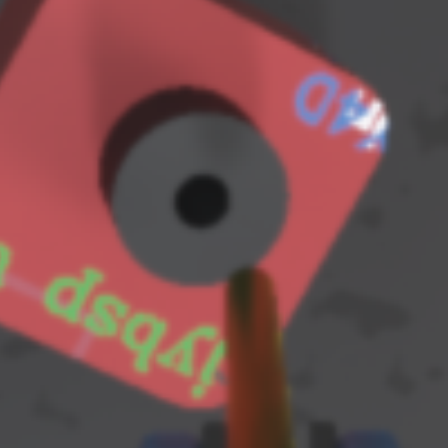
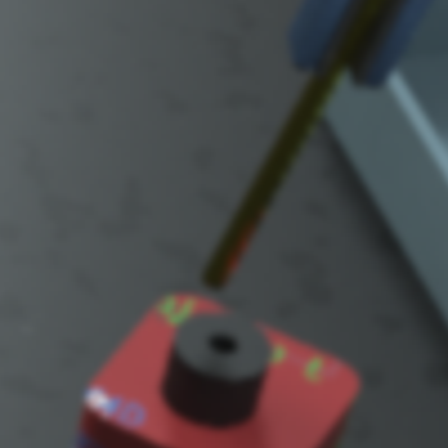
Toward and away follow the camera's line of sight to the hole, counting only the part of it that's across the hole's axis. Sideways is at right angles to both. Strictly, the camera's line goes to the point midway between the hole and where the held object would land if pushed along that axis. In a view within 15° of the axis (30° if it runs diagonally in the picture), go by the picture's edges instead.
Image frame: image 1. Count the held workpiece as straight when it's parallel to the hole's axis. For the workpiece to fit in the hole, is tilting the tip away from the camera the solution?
No

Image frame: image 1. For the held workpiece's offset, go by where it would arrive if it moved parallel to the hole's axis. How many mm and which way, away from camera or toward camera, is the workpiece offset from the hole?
6.2 mm away from the camera.

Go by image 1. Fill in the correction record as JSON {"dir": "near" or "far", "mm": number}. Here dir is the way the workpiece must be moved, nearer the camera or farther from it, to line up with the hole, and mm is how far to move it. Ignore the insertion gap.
{"dir": "near", "mm": 6.2}

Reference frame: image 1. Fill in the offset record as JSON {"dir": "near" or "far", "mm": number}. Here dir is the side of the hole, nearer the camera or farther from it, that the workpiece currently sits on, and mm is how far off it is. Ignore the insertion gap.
{"dir": "far", "mm": 6.2}

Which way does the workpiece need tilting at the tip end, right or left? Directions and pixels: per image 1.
Left
